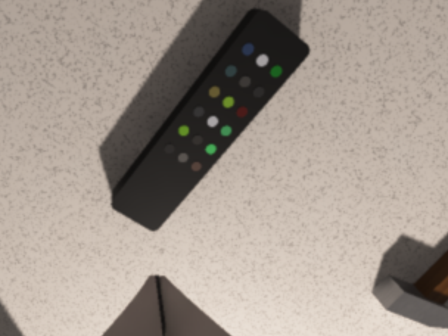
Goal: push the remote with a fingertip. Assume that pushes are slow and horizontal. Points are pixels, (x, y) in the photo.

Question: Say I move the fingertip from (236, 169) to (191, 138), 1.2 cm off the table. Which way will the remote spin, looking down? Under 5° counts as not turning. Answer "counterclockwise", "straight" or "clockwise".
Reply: clockwise
